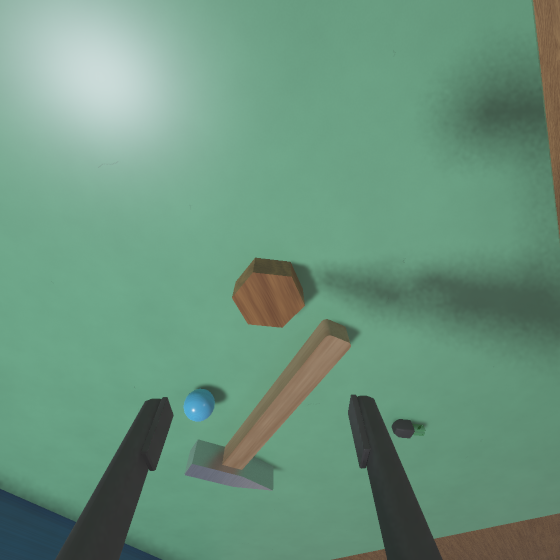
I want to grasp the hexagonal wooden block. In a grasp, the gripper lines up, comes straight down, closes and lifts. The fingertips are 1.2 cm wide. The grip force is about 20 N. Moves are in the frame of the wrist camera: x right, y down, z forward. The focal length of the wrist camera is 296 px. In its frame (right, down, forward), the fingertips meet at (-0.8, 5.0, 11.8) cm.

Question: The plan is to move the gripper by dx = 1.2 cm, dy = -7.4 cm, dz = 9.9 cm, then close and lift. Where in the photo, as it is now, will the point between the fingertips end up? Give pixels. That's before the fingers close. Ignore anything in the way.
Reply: (284, 247)

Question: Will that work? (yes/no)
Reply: no
